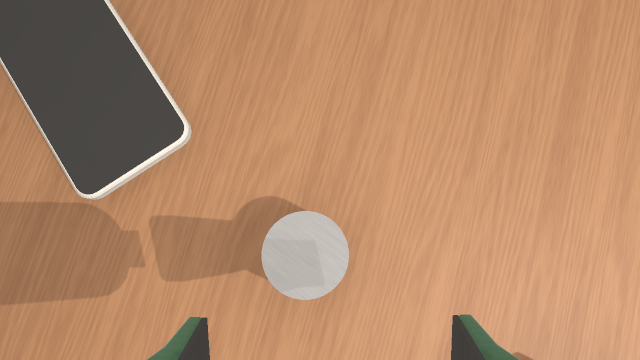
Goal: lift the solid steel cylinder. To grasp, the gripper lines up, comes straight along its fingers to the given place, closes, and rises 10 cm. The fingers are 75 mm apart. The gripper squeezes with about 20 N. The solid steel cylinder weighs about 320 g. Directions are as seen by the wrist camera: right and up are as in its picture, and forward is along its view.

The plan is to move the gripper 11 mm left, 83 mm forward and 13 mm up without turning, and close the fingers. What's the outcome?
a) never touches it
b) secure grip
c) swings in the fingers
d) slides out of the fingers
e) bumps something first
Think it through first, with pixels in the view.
Open fingertips: (228, 255) and (379, 254)
Their height above the table: 20 mm
Way in: clear.
The fingers overlap it by 14 mm from their tips.
Width at the pads: 40 mm
Once gripped, the pads press on it head-on.
Weight: about 320 g
Center of mass: (306, 254)
The pads can hold that.
Answer: b
